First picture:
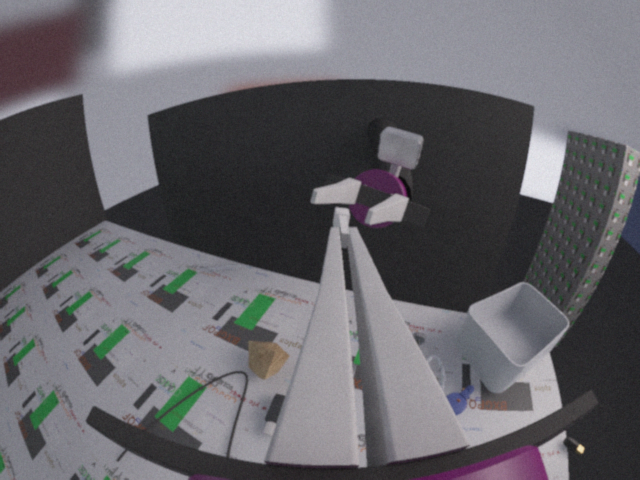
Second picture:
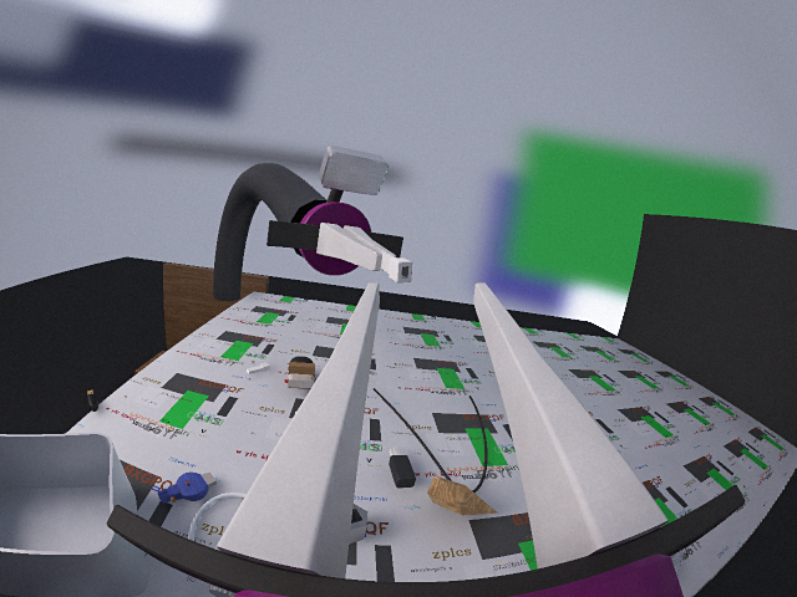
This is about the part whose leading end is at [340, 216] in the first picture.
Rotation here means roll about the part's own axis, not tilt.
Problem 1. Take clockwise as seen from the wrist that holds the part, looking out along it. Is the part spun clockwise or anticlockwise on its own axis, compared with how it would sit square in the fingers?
clockwise

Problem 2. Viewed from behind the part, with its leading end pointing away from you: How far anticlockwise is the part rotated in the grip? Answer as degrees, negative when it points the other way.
-7

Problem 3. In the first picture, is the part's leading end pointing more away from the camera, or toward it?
away

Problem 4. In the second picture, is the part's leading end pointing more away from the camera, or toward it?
toward
